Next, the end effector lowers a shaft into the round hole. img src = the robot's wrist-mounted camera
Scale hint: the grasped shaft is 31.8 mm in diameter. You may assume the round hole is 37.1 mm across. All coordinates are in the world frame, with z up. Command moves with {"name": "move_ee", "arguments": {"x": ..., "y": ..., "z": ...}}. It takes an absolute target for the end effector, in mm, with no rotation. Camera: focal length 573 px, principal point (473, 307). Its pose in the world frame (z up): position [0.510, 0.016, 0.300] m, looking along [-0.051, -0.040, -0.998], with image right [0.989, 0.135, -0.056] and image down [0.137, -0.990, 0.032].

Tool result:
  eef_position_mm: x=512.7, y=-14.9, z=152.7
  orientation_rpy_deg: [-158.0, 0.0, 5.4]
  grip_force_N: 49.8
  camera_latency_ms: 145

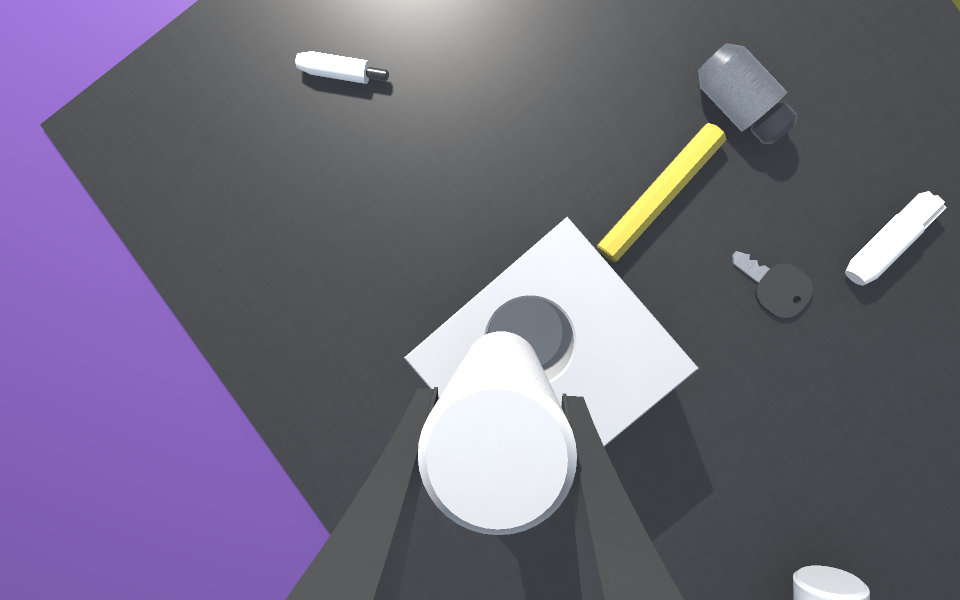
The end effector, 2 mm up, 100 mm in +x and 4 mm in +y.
{"name": "move_ee", "arguments": {"x": 612.7, "y": -10.9, "z": 154.7}}
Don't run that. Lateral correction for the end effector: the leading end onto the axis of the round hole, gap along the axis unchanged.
{"name": "move_ee", "arguments": {"x": 523.1, "y": -2.0, "z": 152.7}}
